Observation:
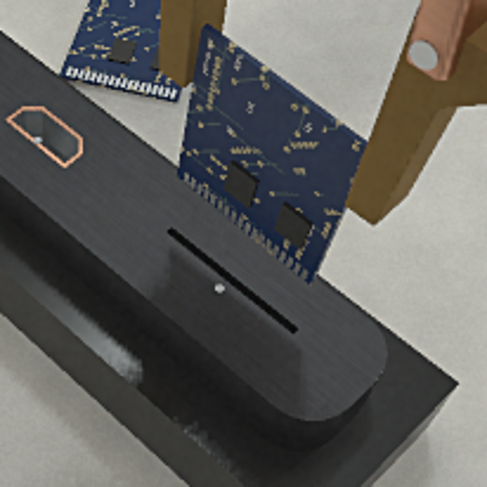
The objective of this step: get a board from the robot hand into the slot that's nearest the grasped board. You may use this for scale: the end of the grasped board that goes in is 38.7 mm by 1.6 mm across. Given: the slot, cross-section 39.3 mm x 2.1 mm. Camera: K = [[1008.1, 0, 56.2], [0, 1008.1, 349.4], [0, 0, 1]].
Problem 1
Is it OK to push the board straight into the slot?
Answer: No. Swing the board's upper end 2 degrees left, pivoting on its leading end. Shift the board 3 mm towards the camera. Then push it straight in.

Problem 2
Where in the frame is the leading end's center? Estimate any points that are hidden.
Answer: [243, 227]

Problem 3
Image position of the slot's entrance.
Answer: [230, 279]

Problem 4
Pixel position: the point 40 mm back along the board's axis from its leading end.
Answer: [278, 108]

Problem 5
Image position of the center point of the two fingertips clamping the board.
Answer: [278, 129]

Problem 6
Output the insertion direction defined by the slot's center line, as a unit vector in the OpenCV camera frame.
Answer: [0.03, 0.47, 0.88]

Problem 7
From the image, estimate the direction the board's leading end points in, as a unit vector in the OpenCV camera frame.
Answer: [0.01, 0.43, 0.90]

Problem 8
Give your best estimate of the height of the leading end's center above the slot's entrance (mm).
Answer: 17 mm

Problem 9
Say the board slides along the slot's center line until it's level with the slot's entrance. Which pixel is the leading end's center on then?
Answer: [234, 268]
